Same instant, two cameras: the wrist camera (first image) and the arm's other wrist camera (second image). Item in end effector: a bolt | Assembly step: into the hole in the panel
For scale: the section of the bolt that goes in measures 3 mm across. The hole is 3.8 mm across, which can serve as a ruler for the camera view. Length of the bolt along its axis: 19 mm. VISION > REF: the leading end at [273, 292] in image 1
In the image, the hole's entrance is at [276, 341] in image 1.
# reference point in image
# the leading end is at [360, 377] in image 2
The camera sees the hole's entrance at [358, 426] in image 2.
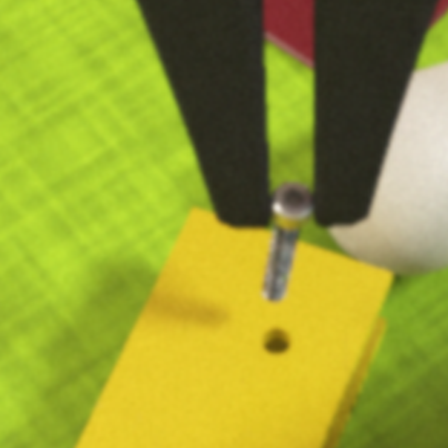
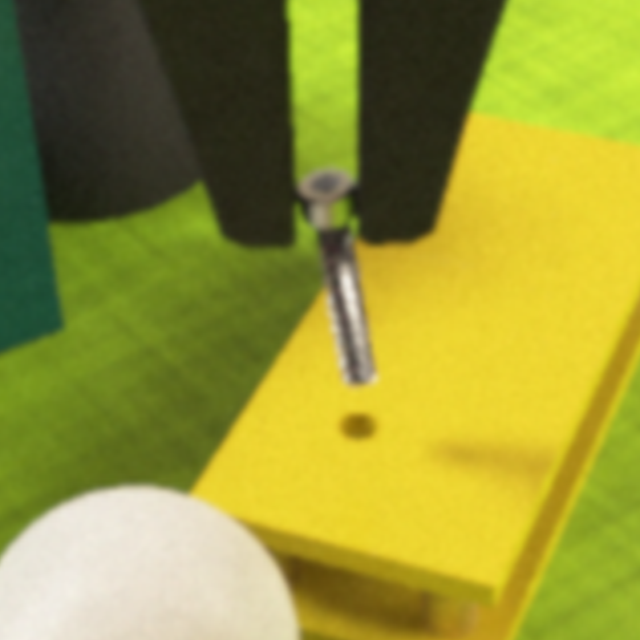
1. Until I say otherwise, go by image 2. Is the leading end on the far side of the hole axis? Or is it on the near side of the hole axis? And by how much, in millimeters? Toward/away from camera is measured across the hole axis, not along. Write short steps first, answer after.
Image 2: leading end at [360, 377], hole at [358, 426]
Image 1: leading end at [273, 292], hole at [276, 341]
Let g be the gap along the axis, d the offset away from image 2's camera, and s the offset to the right in image 2
s ≈ 0.1 mm
In image 2 it looks 4.1 mm out along the axis: 0.76 g + 0.65 d = 4.1
In image 1 it looks 5.8 mm out along the axis: 0.49 g - 0.87 d + 0.04 s = 5.8
Solving: g = 7.5 mm, d = -2.4 mm
Answer: 2.4 mm to the near side
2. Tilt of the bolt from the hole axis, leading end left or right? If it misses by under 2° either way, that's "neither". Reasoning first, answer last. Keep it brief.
Leading end at [360, 377]
10 mm back along its center line: [342, 280]
If it were straight, that would be at [359, 279]
The difference has a component of 16.9 px left
At about 12.39 px/mm, that's 16.9 / 12.39 = 1.4 mm
Its top leans asin(1.4 / 10) = 8° that way, so its leading end points right
Answer: right
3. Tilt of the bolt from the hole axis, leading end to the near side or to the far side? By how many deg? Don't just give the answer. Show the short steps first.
If it were straight, the bolt would be seen about 51° from end-on
It's seen about 51° from end-on
Its top leans 51 - 51 = 0°
Answer: 0°
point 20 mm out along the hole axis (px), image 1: [271, 251]
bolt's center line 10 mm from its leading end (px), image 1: [283, 245]
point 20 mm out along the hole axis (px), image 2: [357, 235]
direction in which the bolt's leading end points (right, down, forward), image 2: [0.16, 0.64, 0.75]
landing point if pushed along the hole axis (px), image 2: [360, 444]
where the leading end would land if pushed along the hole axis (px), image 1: [275, 324]
